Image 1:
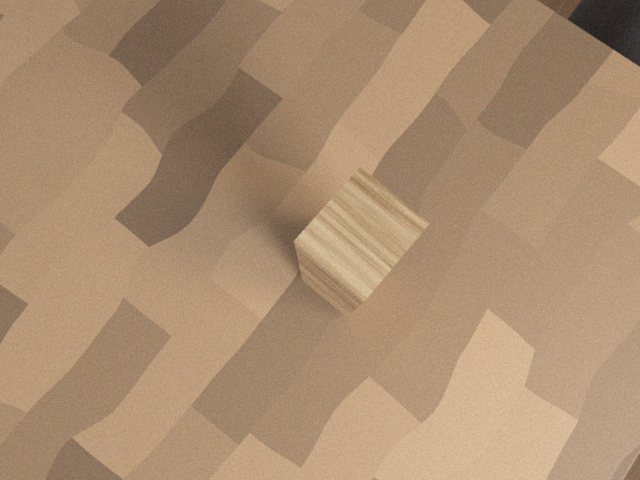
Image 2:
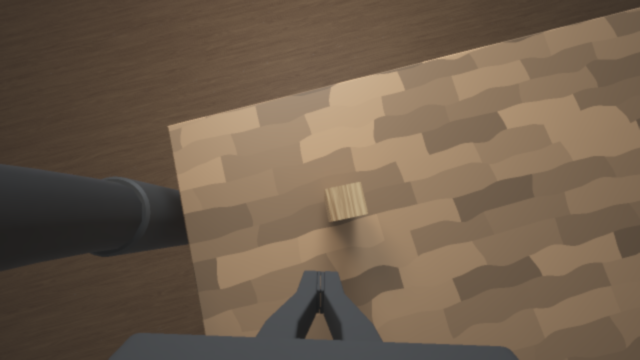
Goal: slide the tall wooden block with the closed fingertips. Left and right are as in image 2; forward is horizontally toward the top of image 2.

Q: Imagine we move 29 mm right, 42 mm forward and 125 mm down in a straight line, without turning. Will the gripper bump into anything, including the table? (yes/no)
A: yes
